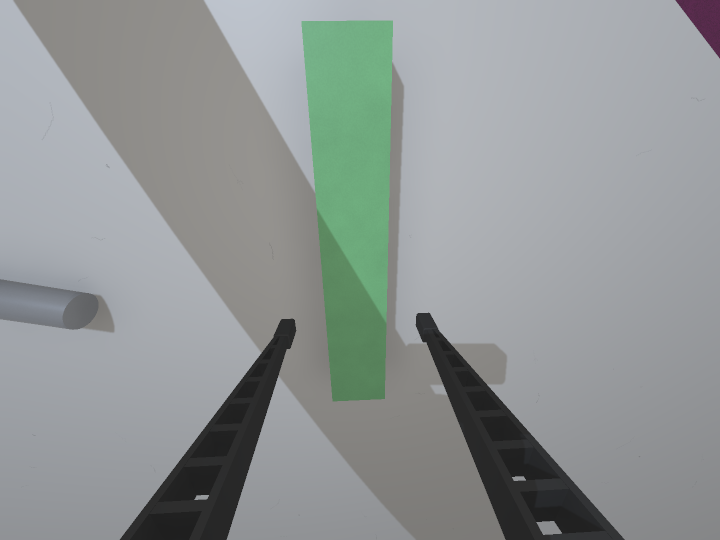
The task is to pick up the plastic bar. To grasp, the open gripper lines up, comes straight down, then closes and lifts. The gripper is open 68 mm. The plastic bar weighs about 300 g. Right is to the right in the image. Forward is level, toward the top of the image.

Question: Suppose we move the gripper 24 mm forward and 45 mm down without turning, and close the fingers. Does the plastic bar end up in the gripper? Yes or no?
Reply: Yes
